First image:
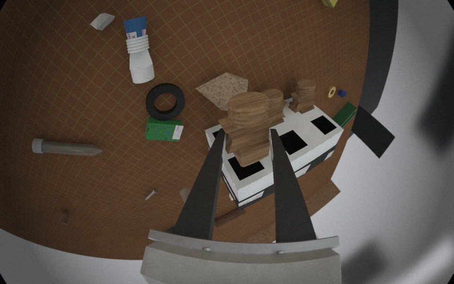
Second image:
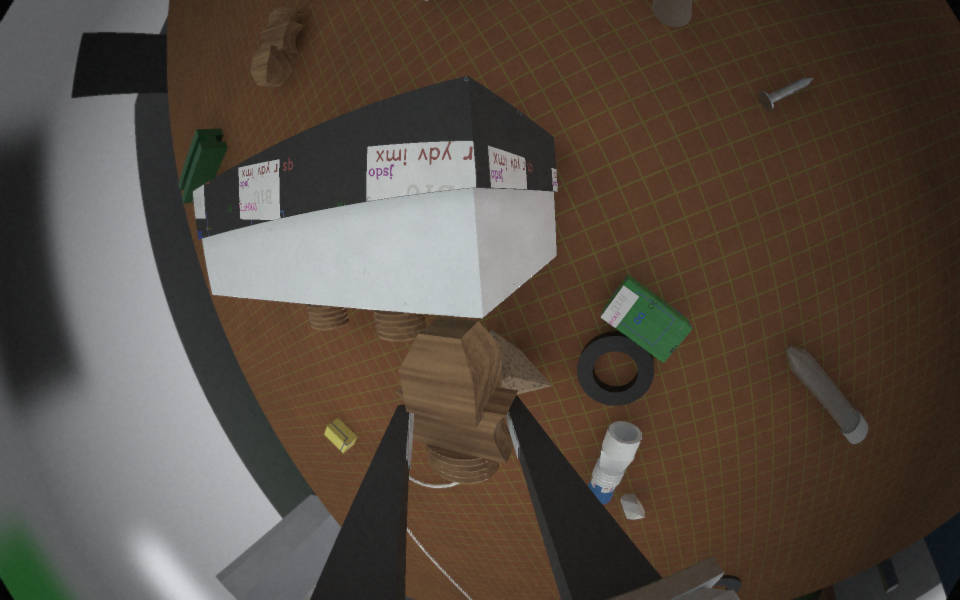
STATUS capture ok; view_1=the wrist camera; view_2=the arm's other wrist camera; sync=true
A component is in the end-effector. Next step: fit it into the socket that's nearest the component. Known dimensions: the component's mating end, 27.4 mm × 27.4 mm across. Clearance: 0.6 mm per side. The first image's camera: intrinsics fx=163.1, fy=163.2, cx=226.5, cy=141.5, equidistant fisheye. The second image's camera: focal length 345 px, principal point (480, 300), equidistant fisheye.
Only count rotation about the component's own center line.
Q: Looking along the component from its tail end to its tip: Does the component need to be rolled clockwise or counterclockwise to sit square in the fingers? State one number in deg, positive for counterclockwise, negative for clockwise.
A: -28
